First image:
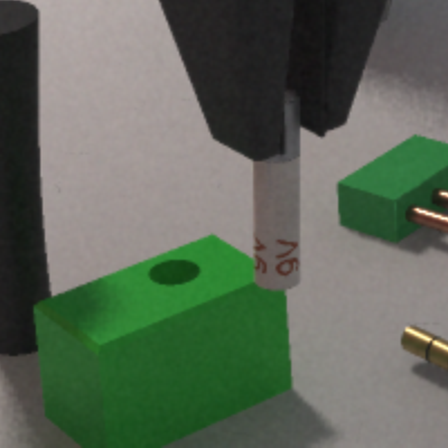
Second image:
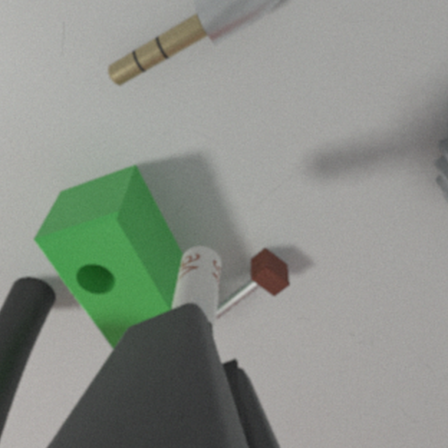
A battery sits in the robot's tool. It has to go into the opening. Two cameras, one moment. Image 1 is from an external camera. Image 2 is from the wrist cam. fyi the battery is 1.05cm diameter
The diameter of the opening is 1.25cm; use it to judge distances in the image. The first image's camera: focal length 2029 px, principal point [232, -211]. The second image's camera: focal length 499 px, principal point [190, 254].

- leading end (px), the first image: [277, 280]
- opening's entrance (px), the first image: [174, 272]
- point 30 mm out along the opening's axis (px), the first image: [164, 156]
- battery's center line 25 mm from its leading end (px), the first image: [276, 176]
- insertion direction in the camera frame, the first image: [0.07, 0.96, 0.26]
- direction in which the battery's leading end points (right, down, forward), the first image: [0.01, 0.98, 0.22]
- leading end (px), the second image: [201, 261]
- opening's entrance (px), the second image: [95, 279]
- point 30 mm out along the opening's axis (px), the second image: [70, 352]
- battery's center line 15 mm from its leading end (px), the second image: [196, 296]
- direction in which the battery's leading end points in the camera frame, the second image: [0.10, -0.55, 0.83]
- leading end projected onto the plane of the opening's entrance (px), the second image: [203, 236]
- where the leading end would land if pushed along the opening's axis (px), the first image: [280, 328]
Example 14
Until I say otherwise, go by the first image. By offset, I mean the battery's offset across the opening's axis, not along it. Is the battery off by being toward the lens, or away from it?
Toward the lens, 29.9 mm.
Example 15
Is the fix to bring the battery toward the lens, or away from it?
Away from the lens, 29.9 mm.
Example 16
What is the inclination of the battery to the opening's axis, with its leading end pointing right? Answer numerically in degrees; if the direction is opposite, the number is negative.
-3
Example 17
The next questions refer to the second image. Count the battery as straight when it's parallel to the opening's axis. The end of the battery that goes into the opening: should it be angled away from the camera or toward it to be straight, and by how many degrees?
Toward the camera, 3°
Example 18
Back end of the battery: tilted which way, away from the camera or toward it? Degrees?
Toward the camera, 3°
